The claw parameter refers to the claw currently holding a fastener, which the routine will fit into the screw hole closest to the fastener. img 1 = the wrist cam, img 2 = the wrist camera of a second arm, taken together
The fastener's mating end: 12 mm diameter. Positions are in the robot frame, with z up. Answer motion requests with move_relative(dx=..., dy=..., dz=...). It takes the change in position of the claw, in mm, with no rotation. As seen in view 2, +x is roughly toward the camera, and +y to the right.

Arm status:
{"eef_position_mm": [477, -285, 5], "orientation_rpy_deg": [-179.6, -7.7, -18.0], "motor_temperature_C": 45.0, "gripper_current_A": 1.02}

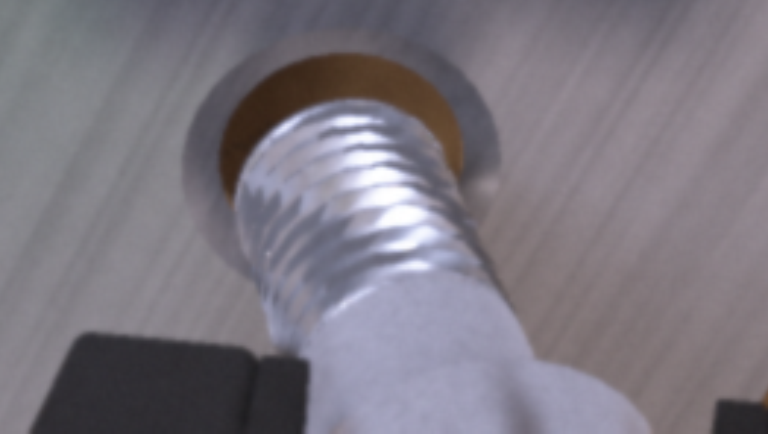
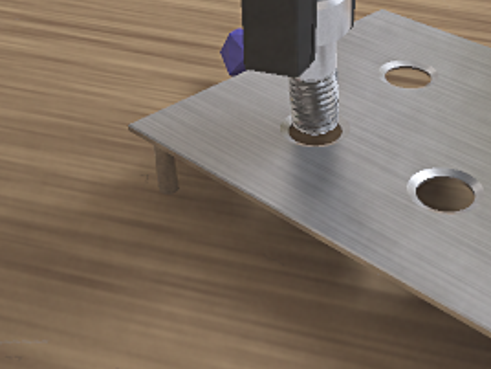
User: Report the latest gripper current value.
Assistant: 1.02 A
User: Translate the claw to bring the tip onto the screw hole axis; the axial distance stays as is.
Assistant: move_relative(dx=0, dy=0, dz=0)
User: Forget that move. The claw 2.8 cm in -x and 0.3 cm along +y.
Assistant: move_relative(dx=-28, dy=3, dz=0)
